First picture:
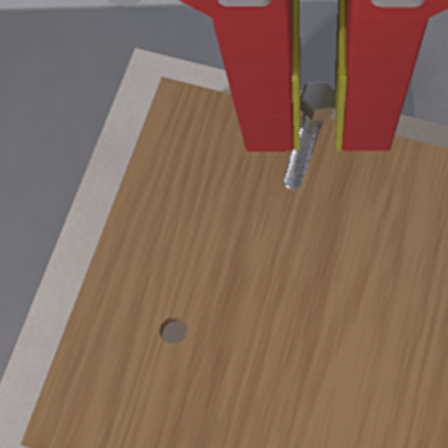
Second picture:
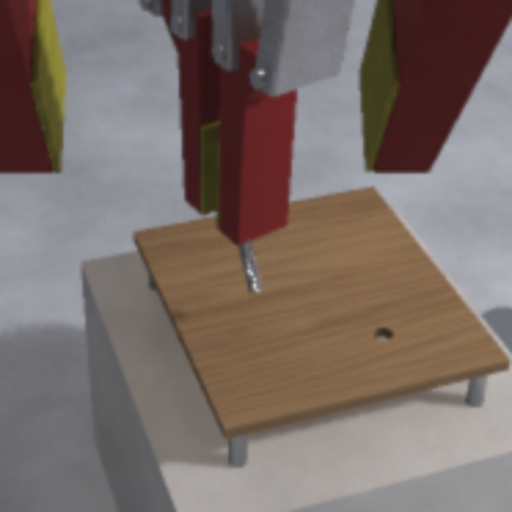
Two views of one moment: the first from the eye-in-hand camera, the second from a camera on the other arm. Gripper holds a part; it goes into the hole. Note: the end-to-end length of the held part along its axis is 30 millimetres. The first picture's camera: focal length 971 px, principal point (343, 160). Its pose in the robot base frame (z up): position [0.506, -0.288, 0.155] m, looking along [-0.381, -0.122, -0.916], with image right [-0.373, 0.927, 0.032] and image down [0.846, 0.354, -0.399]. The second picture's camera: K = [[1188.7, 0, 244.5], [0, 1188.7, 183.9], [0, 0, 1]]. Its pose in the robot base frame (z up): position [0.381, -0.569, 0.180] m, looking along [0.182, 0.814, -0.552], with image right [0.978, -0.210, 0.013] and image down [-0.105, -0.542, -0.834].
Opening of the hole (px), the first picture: (173, 330)
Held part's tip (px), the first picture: (292, 181)
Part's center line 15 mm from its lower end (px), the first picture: (305, 141)
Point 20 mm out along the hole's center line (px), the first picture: (159, 303)
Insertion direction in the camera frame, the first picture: [-0.03, 0.40, 0.92]
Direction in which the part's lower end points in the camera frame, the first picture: [-0.20, 0.52, 0.83]
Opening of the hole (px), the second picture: (383, 333)
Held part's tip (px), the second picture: (255, 289)
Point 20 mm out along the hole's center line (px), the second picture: (389, 276)
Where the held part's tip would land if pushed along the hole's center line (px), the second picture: (254, 323)
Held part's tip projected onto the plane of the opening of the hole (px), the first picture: (293, 203)
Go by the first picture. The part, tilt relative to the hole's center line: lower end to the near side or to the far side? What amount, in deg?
5.6 degrees to the near side
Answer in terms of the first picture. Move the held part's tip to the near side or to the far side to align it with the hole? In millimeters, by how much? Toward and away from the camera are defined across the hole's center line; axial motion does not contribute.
20 mm to the near side
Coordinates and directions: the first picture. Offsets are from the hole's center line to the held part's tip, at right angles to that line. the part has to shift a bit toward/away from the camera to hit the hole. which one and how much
toward, 20 mm
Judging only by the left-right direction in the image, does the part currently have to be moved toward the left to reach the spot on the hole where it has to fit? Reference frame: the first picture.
Yes
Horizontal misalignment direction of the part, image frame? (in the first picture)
right
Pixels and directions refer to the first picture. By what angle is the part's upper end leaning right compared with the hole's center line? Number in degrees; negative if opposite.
11.8
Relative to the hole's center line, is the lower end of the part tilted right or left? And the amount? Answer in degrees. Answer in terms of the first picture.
11.8 degrees left
